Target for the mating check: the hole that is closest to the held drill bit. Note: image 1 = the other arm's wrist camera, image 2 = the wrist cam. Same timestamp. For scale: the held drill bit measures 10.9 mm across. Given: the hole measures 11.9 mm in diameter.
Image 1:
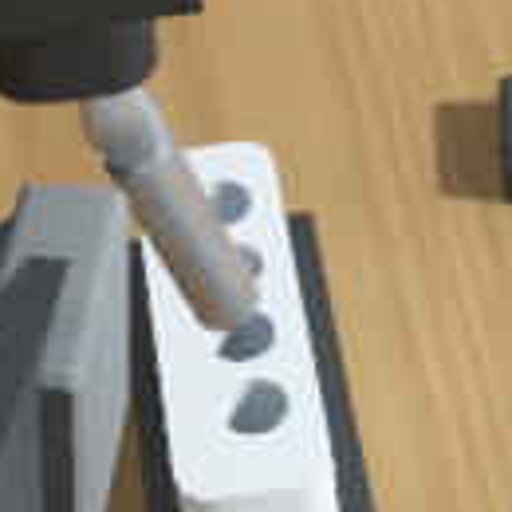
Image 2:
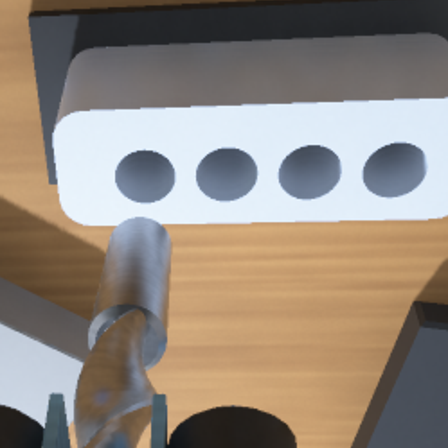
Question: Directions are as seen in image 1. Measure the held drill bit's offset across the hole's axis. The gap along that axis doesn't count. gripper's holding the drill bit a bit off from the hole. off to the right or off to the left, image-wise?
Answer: to the left

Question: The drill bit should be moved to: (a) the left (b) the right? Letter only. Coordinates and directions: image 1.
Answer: b

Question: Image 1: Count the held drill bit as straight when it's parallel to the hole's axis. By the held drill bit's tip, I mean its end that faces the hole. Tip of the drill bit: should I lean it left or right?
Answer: Left.
